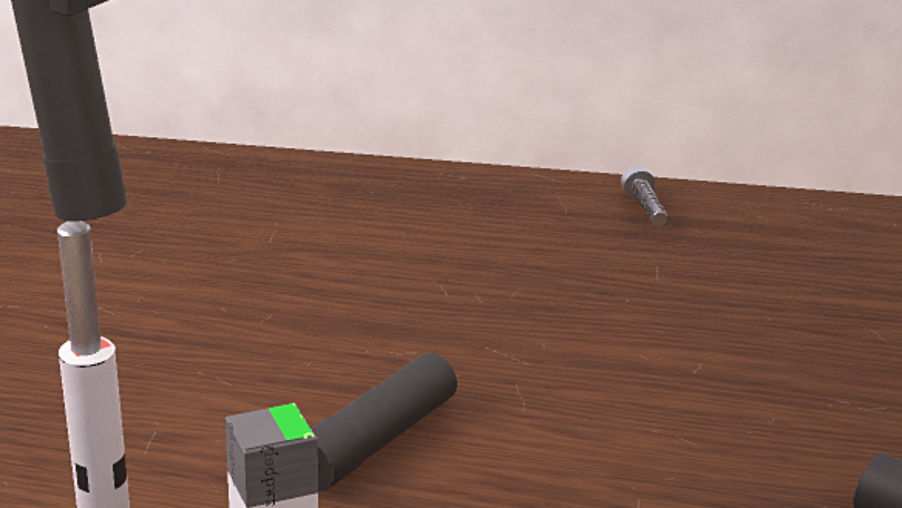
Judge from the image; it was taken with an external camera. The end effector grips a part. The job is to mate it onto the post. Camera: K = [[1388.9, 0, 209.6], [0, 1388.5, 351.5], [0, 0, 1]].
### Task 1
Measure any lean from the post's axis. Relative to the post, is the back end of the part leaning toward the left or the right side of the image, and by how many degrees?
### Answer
Toward the left side, 6 degrees
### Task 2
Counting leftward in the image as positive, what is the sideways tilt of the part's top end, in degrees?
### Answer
6°
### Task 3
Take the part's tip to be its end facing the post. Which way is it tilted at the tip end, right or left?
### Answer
right
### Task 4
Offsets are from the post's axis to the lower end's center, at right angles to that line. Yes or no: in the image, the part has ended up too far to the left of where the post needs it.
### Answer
No
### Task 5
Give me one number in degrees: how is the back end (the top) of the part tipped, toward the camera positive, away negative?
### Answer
-7°
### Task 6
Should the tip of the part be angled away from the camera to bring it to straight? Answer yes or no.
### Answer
yes
